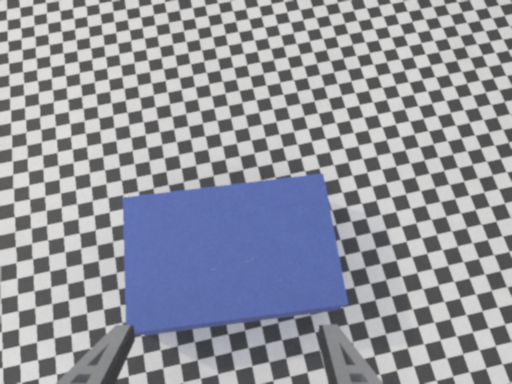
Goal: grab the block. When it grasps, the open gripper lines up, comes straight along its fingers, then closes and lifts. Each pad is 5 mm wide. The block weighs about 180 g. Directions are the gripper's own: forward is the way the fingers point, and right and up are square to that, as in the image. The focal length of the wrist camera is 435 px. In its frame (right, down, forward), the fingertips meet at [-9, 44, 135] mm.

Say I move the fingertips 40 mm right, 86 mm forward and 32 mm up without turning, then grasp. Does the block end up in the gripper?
No.
